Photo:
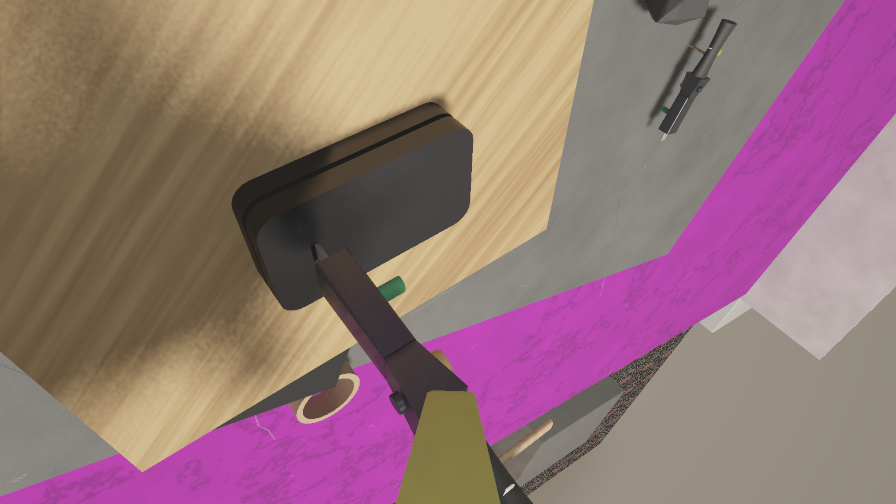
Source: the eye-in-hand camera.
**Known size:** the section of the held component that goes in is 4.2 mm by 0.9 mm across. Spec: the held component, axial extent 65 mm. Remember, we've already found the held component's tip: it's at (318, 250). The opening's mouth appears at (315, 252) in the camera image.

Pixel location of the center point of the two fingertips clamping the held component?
(450, 421)
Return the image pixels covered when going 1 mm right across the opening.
5.6
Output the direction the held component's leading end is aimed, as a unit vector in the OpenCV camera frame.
[-0.59, -0.66, 0.46]
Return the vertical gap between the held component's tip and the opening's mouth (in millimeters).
0.8 mm
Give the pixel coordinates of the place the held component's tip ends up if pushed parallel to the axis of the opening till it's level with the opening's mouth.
(316, 247)
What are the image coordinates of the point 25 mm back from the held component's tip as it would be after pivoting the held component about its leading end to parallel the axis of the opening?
(395, 349)
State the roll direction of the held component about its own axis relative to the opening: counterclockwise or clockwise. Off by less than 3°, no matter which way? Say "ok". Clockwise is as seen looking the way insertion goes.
ok
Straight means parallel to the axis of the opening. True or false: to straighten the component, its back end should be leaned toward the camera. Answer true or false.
true
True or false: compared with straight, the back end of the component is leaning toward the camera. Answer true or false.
false
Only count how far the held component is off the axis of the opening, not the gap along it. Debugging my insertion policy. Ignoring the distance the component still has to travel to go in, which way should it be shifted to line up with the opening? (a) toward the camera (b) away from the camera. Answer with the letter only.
b
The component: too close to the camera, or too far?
Too close
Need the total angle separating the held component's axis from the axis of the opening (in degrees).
3°
